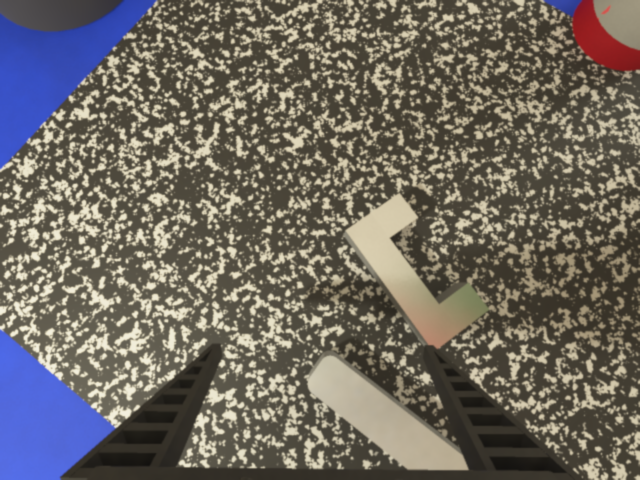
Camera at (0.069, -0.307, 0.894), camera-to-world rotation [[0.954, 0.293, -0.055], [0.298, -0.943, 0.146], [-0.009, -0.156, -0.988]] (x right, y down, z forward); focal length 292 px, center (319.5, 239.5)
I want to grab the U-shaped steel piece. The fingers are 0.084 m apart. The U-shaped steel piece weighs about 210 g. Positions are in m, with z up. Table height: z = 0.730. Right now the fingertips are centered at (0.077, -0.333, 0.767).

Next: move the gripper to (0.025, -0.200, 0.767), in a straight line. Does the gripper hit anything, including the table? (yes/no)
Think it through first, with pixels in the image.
Path of the gripper's tip: (322, 350) to (302, 47)
Height above the table: 0.037 m to 0.037 m
Nothing is in the way.
Answer: no

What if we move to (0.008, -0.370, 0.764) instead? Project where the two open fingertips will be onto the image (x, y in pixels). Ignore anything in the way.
(39, 385) and (239, 386)

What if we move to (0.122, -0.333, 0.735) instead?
(325, 364) and (489, 365)
